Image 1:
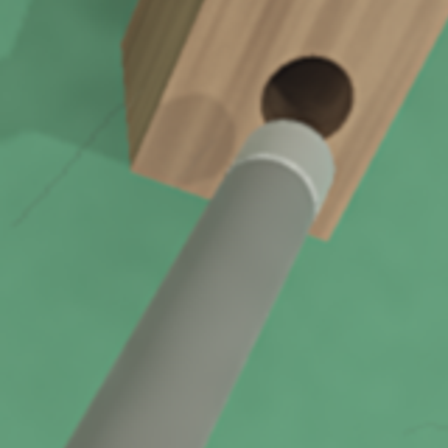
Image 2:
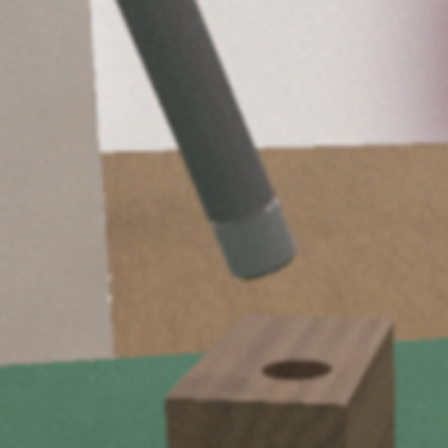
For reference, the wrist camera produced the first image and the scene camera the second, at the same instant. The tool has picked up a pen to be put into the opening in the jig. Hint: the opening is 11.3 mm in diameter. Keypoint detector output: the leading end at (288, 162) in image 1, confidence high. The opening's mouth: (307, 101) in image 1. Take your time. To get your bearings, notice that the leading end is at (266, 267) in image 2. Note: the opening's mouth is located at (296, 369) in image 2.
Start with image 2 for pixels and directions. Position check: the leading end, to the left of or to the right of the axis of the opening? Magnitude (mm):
left, 4.1 mm

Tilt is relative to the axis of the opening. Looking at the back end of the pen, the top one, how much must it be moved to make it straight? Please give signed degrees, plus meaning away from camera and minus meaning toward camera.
+5°

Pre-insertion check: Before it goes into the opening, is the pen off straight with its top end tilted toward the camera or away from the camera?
Its top end is tilted 5° toward the camera.

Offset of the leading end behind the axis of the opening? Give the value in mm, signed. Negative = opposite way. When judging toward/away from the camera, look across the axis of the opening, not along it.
-0.5

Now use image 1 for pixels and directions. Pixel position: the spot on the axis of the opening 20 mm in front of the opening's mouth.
(328, 175)

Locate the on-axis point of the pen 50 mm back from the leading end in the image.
(154, 411)

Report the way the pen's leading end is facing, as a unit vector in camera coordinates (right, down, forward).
[0.34, -0.64, 0.69]

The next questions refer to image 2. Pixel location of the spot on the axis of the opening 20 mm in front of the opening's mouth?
(293, 246)

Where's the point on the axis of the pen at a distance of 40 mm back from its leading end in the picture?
(164, 19)

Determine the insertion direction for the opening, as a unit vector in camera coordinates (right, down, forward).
[-0.01, 0.96, 0.28]

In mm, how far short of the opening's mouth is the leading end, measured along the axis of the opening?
16.9 mm

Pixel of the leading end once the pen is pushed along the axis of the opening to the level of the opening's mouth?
(270, 371)

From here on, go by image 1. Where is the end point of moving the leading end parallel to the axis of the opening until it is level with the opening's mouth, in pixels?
(272, 100)

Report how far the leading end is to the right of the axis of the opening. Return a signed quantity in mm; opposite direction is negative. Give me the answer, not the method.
-3.9
